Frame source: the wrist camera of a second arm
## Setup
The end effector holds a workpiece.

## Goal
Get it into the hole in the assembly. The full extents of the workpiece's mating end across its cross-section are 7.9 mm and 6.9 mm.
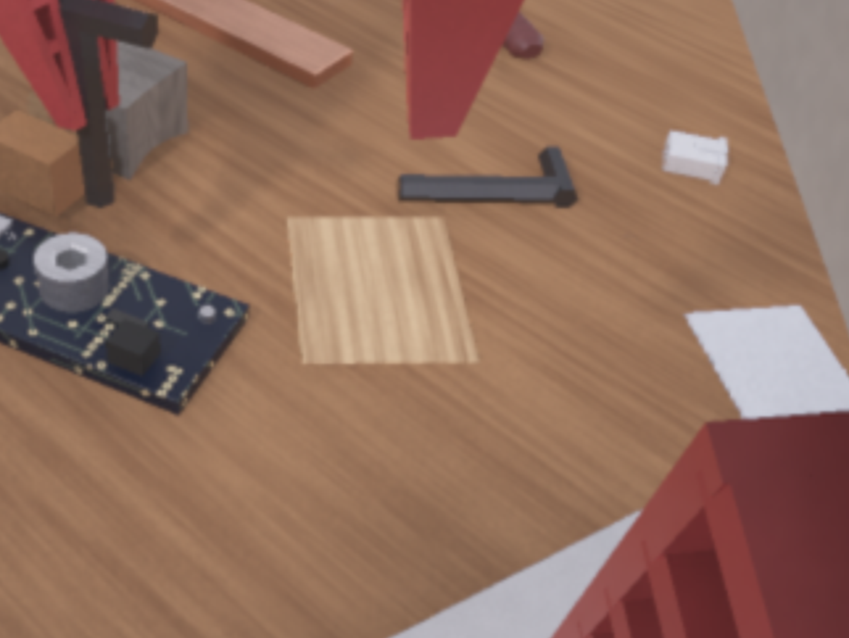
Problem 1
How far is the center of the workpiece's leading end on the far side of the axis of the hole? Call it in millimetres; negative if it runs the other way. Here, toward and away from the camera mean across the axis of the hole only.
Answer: 4.6

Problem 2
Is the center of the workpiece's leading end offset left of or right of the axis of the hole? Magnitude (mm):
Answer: right, 8.9 mm

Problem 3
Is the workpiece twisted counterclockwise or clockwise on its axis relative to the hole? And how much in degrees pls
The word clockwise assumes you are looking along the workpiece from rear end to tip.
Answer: Unclear from this view: probably between 14° clockwise and 15° counterclockwise. A closer look or another angle would help.

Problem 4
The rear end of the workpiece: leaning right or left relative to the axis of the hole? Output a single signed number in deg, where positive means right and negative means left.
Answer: -1

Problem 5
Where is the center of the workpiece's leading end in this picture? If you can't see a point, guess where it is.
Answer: (100, 200)

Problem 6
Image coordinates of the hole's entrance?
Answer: (70, 256)

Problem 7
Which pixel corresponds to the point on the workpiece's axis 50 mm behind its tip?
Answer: (77, 5)

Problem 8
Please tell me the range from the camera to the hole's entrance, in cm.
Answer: 26.7 cm

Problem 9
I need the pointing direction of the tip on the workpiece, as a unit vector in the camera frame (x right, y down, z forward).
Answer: [-0.02, 0.67, 0.74]

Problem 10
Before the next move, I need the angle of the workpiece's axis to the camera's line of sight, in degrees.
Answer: 53°

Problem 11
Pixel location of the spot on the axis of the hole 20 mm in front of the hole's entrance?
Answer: (62, 192)

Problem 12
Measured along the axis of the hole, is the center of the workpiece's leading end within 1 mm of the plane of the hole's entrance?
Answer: no

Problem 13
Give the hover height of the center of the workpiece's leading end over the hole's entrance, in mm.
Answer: 13.2 mm

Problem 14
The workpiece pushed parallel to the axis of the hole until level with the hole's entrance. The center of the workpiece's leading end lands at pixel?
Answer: (104, 241)
